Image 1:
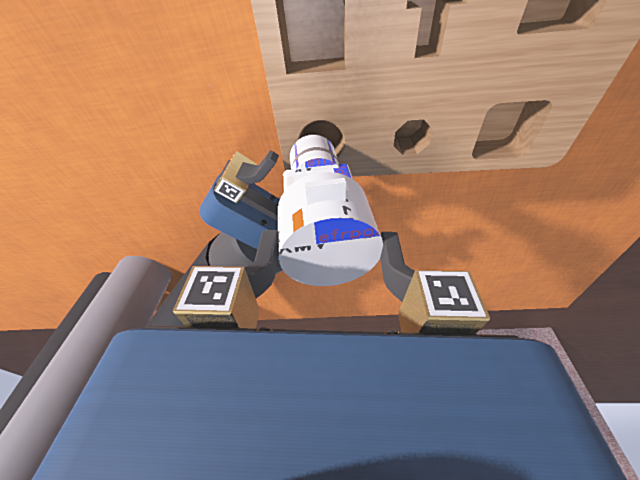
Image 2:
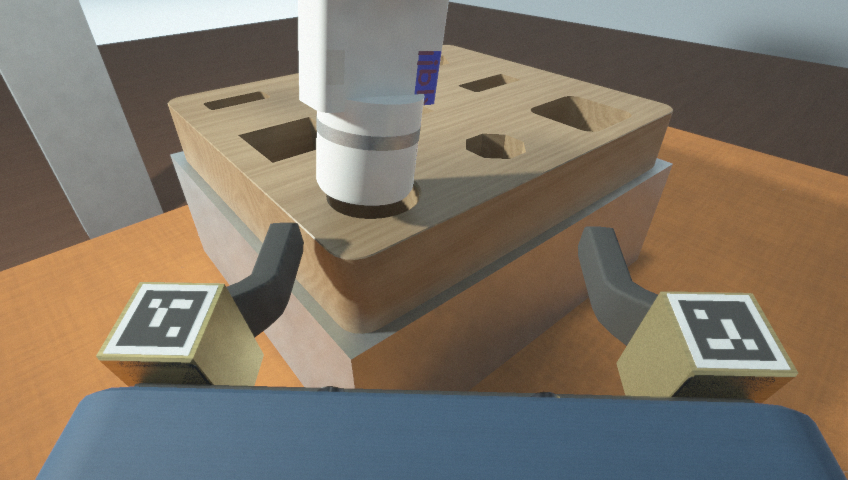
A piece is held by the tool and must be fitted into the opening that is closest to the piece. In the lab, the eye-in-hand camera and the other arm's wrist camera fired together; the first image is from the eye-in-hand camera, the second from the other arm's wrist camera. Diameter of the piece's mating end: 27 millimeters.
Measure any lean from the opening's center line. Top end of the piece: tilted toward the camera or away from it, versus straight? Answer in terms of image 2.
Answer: Away

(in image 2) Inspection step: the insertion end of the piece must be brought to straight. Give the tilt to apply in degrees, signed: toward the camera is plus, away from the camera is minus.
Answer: -4°

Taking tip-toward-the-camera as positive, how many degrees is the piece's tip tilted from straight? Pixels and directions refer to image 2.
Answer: 4 degrees

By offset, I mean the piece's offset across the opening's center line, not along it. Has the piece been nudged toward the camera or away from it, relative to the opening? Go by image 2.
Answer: Toward it

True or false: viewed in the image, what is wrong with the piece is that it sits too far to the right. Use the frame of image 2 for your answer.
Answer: False

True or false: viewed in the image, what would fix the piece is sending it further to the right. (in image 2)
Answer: True

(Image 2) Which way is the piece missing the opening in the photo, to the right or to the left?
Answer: It's missing it to the left.

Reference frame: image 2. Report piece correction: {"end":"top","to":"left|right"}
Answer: {"end":"top","to":"left"}
